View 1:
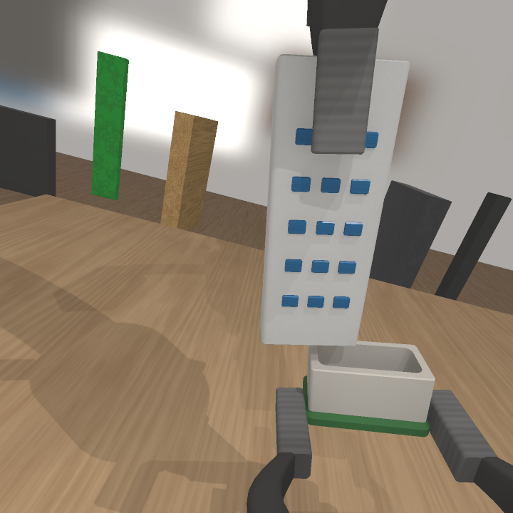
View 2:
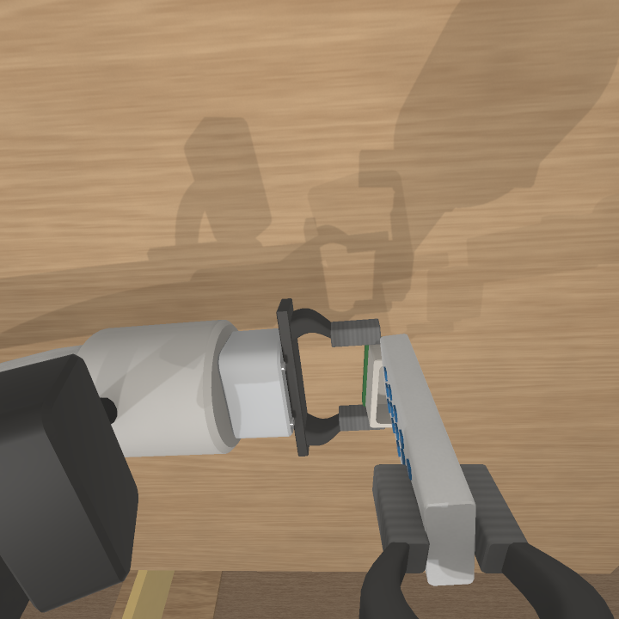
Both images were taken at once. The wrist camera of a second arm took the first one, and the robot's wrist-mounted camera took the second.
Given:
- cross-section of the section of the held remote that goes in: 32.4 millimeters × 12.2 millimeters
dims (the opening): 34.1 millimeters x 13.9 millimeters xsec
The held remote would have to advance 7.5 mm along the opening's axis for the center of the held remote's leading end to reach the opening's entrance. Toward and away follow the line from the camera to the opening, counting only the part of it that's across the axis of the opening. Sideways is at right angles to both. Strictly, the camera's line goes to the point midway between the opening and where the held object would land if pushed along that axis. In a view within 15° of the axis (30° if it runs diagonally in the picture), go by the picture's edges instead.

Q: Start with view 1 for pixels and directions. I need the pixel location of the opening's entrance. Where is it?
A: (366, 356)
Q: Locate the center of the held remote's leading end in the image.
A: (306, 335)
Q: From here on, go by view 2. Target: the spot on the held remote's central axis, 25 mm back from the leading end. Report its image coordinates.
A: (406, 400)
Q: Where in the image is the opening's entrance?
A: (391, 395)
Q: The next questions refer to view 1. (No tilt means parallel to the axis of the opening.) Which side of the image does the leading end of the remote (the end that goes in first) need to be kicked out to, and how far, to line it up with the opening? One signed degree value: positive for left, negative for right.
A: -3°
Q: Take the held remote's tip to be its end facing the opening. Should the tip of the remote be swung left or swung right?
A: It should be swung right.
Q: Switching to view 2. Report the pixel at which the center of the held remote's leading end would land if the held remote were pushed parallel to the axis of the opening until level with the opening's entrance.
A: (392, 357)
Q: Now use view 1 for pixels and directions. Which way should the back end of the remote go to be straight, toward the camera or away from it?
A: Away from the camera, by 2°.
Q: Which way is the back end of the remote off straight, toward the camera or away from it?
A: Toward the camera, by 2°.
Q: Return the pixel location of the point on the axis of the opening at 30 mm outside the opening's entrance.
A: (376, 278)
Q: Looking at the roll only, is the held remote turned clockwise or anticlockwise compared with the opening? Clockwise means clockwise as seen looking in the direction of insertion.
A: Anticlockwise
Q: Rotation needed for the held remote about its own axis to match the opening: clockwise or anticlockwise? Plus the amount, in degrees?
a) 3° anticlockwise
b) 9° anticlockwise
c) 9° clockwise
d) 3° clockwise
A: c
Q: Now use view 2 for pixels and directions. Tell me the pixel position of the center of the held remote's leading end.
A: (396, 365)
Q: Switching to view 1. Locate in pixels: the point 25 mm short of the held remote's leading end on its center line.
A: (314, 270)
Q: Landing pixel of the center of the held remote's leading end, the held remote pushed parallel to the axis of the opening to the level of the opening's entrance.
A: (305, 353)
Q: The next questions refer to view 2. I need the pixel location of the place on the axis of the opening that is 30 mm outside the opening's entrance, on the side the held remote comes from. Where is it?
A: (405, 437)
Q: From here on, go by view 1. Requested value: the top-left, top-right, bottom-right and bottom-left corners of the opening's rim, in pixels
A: (316, 341), (410, 348), (424, 373), (318, 364)
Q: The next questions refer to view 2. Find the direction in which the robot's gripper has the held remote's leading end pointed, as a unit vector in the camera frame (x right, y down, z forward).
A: [0.04, -0.42, 0.91]
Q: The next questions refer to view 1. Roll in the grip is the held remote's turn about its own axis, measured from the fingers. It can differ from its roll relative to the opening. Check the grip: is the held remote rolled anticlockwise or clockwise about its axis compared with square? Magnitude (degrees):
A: Anticlockwise, 9°
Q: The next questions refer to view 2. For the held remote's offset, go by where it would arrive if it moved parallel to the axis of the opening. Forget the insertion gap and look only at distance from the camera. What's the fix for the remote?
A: Move it away from the camera.
